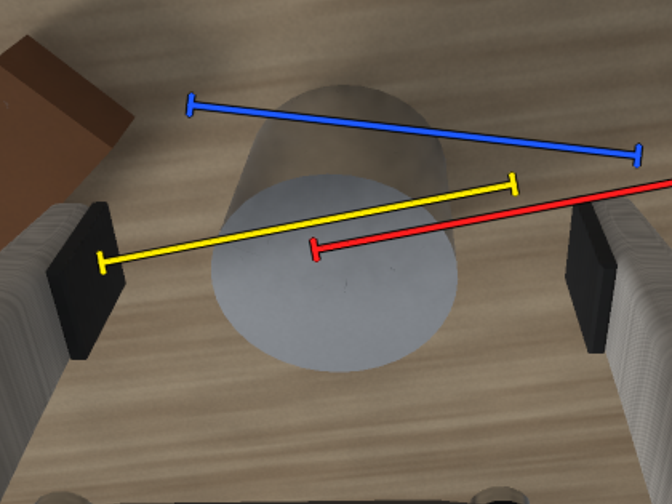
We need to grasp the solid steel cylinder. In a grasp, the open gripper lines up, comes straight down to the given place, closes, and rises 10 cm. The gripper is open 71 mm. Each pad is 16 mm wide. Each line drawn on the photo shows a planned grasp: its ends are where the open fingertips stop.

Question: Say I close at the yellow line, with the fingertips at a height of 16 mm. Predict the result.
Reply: It's held firmly, and lifts cleanly.
